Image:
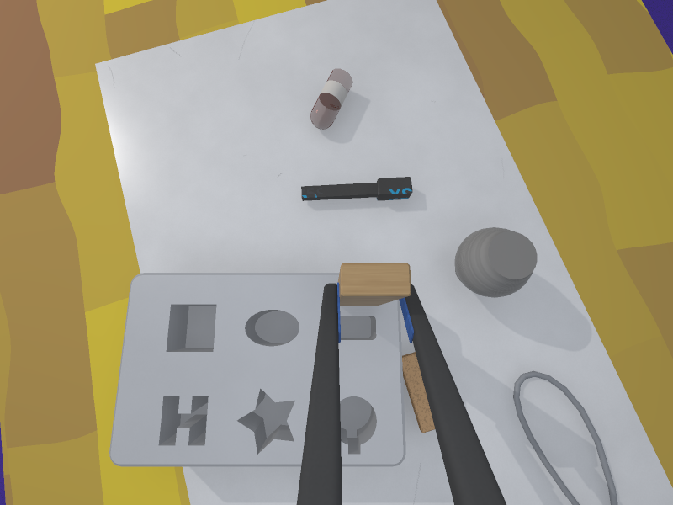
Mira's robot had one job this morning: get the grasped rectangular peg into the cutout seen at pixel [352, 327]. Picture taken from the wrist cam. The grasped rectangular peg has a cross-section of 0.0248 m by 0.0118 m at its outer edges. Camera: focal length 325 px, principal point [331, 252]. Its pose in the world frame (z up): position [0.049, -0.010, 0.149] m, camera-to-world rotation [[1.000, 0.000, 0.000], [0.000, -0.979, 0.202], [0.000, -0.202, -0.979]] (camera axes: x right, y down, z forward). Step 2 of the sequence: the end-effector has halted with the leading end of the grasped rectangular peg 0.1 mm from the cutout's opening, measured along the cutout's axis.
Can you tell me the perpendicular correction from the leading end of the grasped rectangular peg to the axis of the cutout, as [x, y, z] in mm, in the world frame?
[-3.6, -18.3, 0.0]
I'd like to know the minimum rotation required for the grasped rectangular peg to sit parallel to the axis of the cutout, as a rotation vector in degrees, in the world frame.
[0, 0, 0]
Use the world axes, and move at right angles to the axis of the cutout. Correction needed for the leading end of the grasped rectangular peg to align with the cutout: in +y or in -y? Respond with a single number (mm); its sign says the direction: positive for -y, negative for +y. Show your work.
Move right ≈ -3.6 mm, along [1.00, 0.00, 0.00]
Move down in the image ≈ 18.3 mm, along [0.00, -1.00, 0.00]
y: -3.6 × 0.0 + 18.3 × -1.0 = -18.3 mm
Answer: 18.3
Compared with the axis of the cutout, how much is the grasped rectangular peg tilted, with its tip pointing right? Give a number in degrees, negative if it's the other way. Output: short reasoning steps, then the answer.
Tip at [358, 295]
50 mm back along its center line: [368, 286]
If it were straight, that would be at [368, 286]
The difference has a component of 0.0 px right
At about 2.36 px/mm, that's 0.0 / 2.36 = 0.0 mm
Its back end leans asin(0.0 / 50) = 0° that way
Answer: 0
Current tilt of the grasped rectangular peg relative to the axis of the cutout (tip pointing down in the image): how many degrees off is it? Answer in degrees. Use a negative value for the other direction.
0
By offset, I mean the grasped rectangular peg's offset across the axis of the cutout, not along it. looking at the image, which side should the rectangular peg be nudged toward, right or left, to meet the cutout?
left
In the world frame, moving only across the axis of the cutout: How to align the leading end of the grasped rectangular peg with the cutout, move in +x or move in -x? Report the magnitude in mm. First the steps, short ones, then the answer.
Move right ≈ -3.6 mm, along [1.00, 0.00, 0.00]
Move down in the image ≈ 18.3 mm, along [0.00, -1.00, 0.00]
x: -3.6 × 1.0 + 18.3 × 0.0 = -3.6 mm
Answer: -x, 3.6 mm
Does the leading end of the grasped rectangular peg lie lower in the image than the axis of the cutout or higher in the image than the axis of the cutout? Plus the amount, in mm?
Higher, 18.3 mm
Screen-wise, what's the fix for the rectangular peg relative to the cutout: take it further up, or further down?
Take it further down on the screen.
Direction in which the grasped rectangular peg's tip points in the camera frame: [0.00, 0.20, 0.98]
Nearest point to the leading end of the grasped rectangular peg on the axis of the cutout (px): [352, 327]
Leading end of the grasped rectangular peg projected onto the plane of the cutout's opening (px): [358, 295]
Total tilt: 0 deg
